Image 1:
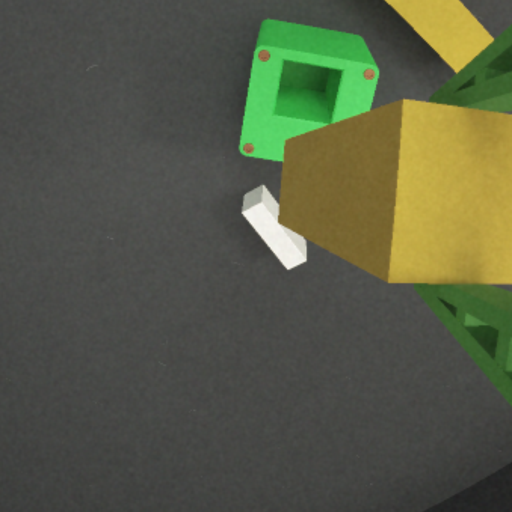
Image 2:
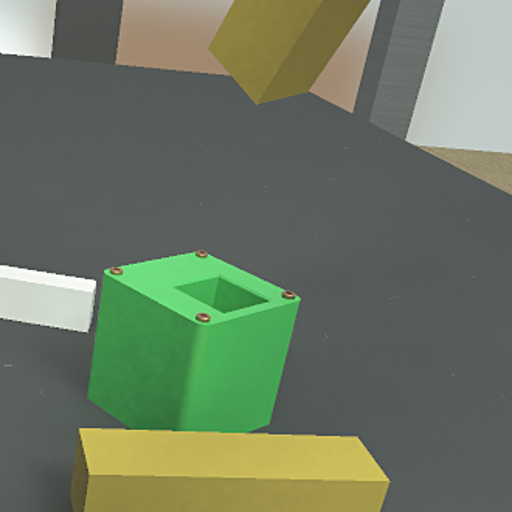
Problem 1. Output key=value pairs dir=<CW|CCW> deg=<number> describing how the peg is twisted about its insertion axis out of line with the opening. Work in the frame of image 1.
dir=CCW deg=3

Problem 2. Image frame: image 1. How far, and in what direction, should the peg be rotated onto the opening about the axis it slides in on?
3 degrees clockwise

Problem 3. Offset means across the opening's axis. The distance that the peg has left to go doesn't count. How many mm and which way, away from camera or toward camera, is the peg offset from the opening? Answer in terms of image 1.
2 mm away from the camera.

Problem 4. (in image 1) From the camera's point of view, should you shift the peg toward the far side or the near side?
The near side

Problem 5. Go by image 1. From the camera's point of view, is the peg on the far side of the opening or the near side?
The far side

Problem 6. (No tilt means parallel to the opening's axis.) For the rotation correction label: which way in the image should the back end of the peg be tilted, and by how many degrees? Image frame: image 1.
Left, 13°

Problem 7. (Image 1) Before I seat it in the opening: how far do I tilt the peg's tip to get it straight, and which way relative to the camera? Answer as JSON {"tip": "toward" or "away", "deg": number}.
{"tip": "toward", "deg": 27}

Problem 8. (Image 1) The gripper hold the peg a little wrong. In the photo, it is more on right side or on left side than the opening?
Right side

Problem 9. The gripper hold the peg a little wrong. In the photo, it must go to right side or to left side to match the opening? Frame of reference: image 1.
Left side

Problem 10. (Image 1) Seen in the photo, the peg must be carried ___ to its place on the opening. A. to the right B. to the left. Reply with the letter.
B
